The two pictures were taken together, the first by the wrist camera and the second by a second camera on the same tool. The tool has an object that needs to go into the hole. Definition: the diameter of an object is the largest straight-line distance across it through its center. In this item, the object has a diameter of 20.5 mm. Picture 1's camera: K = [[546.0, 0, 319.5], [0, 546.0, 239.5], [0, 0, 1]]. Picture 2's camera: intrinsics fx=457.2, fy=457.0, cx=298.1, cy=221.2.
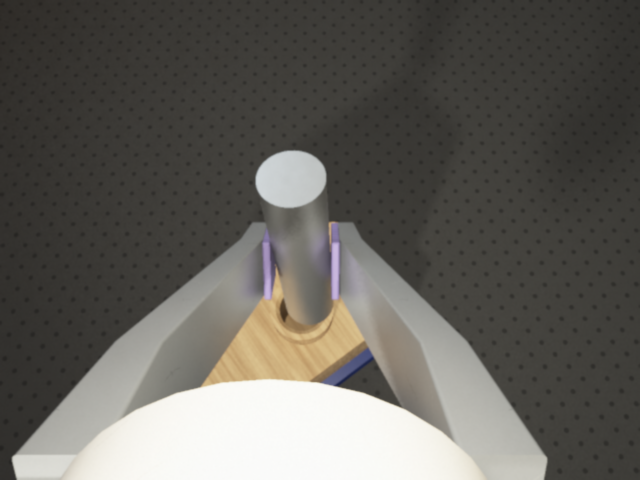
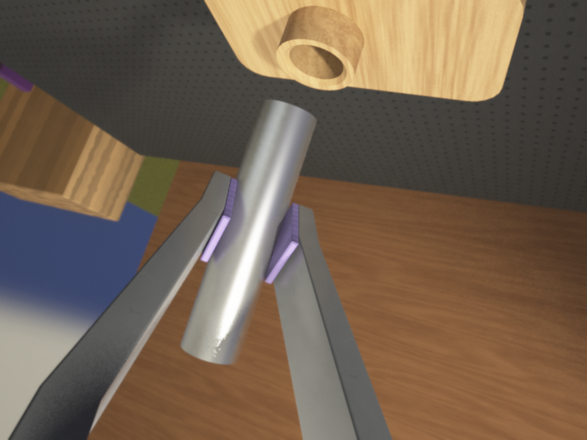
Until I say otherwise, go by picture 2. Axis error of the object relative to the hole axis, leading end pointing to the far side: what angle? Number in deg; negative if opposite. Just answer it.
-12
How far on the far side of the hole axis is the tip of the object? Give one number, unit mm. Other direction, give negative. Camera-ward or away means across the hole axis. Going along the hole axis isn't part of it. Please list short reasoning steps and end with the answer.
Picture 2: leading end at [288, 112], hole at [314, 66]
Picture 1: leading end at [309, 302], hole at [301, 308]
Let g be the gap along the axis, d the offset away from picture 2's camera, and s the offset to the right in picture 2
s ≈ -3.6 mm
In picture 2 it looks 17.3 mm out along the axis: 0.85 g + 0.53 d + 0.01 s = 17.3
In picture 1 it looks 1.8 mm out along the axis: 0.21 g + 0.98 d - 0.05 s = 1.8
Solving: g = 22.4 mm, d = -3.1 mm
Answer: -3.1
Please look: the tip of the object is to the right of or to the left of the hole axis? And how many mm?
Left, 3.6 mm
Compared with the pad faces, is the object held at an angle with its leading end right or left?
Left
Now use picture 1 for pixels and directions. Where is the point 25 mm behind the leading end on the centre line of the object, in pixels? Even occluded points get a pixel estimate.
[305, 276]
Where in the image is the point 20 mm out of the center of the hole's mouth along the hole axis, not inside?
[300, 298]
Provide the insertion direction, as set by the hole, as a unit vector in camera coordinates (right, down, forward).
[0.00, 0.33, 0.94]
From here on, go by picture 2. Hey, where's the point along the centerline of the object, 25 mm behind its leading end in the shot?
[266, 179]
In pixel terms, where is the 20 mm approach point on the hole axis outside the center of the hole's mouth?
[299, 113]
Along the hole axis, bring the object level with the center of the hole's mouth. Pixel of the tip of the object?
[307, 58]
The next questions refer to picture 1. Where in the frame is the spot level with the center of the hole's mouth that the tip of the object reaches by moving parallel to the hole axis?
[310, 313]
